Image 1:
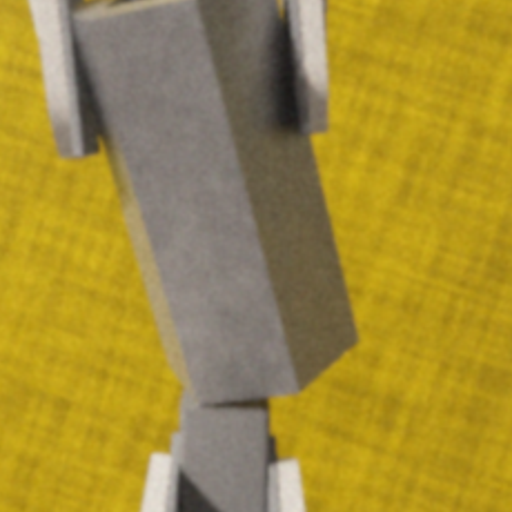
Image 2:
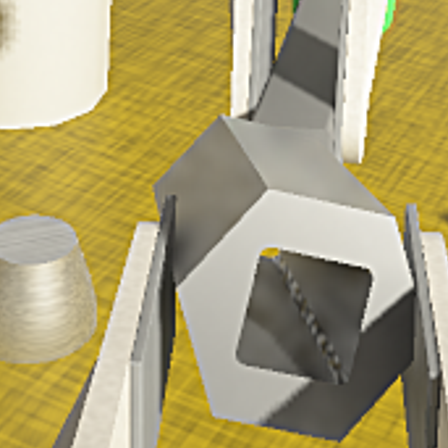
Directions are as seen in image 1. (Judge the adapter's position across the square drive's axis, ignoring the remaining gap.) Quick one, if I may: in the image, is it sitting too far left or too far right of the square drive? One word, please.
right

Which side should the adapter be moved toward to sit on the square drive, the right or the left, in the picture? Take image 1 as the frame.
left

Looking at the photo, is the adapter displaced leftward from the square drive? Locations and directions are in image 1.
No

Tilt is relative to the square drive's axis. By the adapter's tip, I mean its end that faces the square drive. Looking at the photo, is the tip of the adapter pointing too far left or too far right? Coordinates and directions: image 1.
It's pointing too far right.

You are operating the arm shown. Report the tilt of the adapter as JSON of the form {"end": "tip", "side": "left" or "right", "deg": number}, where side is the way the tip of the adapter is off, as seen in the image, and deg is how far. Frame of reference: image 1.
{"end": "tip", "side": "right", "deg": 15}

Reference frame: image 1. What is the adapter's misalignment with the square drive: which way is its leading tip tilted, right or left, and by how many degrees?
Right, 15 degrees

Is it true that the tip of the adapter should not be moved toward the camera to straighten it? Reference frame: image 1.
No

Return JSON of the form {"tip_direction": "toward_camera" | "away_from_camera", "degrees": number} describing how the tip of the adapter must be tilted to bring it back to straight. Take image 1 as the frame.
{"tip_direction": "toward_camera", "degrees": 16}

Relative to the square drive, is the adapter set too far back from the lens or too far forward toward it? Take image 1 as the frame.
Too far back from the lens, 4 mm.

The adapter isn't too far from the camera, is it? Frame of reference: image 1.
Yes, it is.

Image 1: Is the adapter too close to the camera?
No.

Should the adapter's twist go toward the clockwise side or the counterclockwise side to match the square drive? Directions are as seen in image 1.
counterclockwise

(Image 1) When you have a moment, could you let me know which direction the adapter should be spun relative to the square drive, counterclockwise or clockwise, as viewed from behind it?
Counterclockwise
